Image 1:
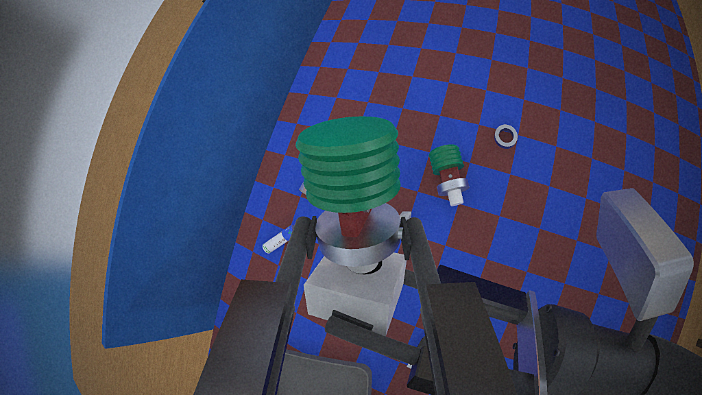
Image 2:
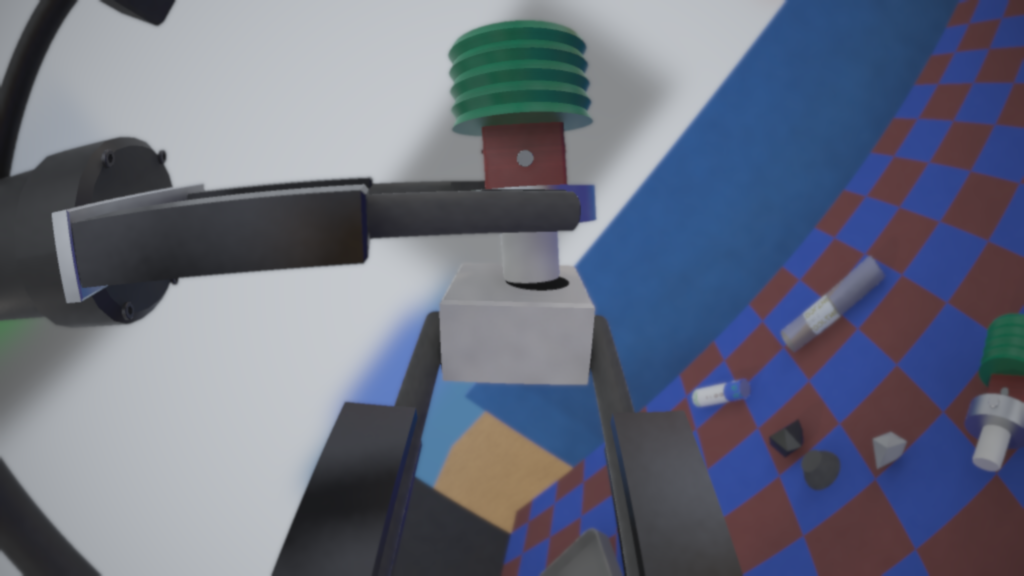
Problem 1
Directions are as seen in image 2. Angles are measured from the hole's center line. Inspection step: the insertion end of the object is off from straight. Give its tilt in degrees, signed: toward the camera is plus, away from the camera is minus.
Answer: 5°
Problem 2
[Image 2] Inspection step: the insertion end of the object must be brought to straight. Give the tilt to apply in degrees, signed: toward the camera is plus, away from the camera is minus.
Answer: -5°
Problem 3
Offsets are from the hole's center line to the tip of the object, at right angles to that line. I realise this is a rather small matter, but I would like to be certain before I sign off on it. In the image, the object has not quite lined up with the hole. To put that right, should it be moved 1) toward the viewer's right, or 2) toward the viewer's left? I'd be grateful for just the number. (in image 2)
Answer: 1
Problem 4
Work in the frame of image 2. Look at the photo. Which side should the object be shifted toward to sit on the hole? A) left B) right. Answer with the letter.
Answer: B
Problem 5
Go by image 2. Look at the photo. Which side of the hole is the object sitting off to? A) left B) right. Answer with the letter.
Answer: A
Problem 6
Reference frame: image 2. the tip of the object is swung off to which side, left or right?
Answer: right
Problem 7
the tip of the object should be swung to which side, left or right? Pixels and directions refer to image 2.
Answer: left
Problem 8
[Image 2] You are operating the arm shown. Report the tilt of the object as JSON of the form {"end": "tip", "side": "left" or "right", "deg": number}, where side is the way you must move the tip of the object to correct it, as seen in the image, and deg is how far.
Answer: {"end": "tip", "side": "left", "deg": 5}
